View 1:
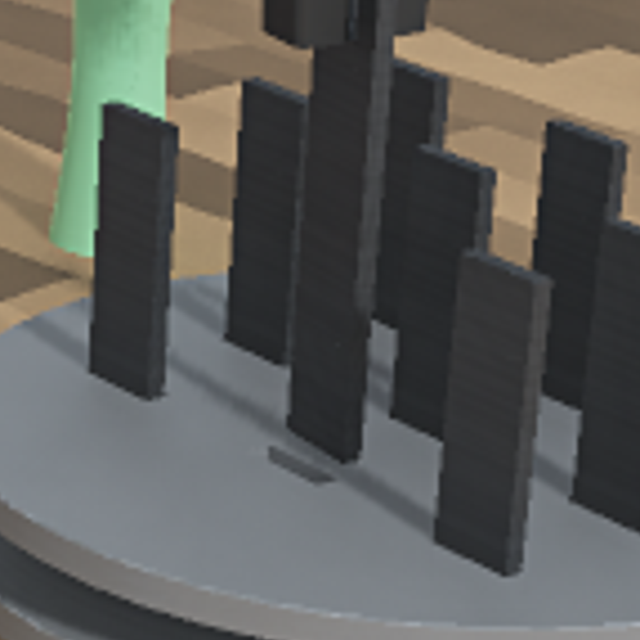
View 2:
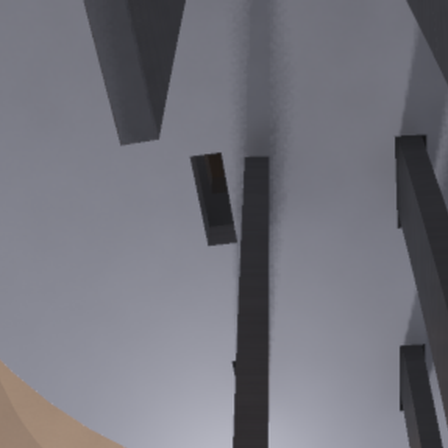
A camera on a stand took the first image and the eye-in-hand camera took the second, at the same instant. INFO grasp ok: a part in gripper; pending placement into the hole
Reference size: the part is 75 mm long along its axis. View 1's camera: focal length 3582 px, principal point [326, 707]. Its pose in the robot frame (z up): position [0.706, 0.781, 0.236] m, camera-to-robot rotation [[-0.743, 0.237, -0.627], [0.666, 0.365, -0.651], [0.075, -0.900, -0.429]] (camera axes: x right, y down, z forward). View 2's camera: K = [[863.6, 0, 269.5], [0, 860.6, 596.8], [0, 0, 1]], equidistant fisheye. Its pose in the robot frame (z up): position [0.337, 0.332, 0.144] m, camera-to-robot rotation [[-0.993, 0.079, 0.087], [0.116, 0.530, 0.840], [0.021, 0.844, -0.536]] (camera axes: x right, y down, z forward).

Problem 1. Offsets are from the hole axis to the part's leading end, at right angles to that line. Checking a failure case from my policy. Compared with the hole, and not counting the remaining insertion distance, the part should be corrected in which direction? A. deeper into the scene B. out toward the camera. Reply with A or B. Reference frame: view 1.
B
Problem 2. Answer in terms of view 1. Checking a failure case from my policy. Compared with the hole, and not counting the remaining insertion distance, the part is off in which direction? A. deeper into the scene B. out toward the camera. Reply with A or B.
A
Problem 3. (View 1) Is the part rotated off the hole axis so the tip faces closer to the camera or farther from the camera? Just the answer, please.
farther
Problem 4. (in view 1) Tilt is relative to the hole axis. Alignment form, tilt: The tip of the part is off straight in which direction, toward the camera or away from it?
The tip is off straight by 2° away from the camera.
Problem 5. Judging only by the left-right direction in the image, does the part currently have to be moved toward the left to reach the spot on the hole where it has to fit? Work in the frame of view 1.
Yes
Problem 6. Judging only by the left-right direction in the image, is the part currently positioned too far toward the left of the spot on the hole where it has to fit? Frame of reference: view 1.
No
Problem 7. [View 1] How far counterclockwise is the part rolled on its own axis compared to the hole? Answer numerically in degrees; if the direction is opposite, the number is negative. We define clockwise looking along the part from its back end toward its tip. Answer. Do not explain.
-7
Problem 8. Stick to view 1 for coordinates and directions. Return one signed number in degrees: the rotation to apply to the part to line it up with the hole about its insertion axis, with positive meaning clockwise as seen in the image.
-7
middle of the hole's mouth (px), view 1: [293, 464]
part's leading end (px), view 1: [323, 445]
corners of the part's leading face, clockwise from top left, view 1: [286, 429], [304, 425], [360, 460], [342, 464]
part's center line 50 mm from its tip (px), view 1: [346, 137]
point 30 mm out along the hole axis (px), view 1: [306, 280]
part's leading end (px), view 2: [257, 199]
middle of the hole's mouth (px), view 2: [214, 200]
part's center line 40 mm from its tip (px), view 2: [253, 385]
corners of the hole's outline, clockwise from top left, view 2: [189, 156], [221, 152], [237, 242], [208, 246]
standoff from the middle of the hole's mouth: 1.8 mm
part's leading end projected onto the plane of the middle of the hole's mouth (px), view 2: [257, 193]
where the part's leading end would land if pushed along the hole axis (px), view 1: [322, 456]
